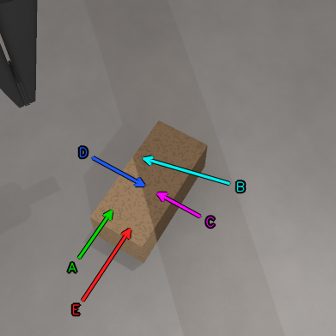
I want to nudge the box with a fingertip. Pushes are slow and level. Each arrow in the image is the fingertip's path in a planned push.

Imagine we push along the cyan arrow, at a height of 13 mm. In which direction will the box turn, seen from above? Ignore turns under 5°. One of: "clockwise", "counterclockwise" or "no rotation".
counterclockwise

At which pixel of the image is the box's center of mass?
[151, 190]

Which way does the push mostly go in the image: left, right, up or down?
left

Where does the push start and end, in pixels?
From [228, 183] to [144, 158]
